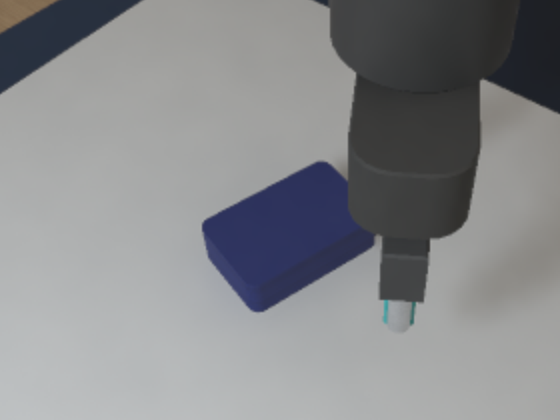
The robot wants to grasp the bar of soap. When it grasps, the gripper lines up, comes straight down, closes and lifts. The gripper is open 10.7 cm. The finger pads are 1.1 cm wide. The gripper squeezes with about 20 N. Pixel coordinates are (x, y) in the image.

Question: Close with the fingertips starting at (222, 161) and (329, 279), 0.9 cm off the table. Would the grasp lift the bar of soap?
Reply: Yes.
